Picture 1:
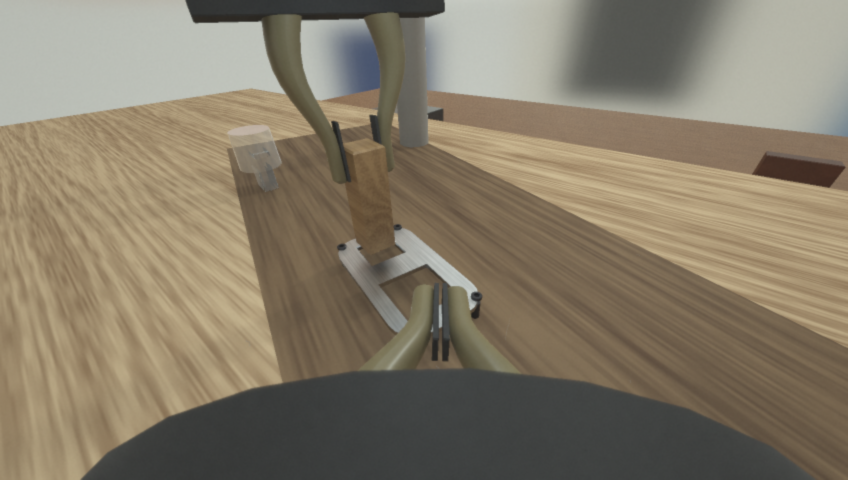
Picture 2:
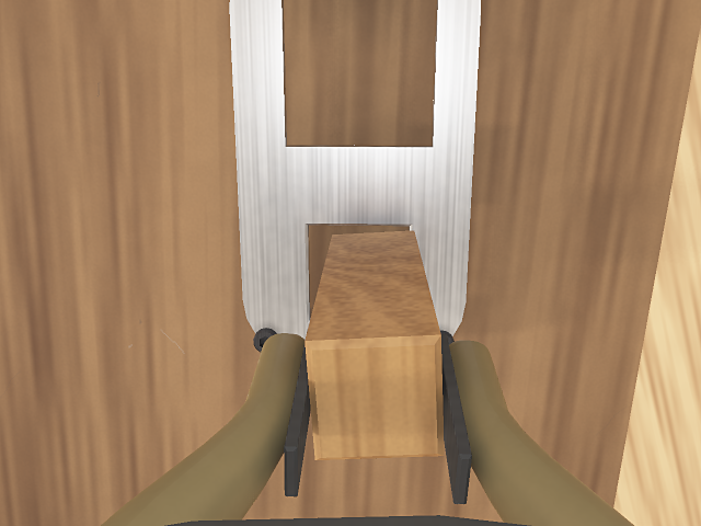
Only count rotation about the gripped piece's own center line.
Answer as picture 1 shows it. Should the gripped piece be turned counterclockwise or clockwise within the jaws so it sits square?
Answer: Clockwise

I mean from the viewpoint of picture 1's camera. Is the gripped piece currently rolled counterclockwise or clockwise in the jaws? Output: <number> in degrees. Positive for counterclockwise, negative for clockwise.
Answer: +5
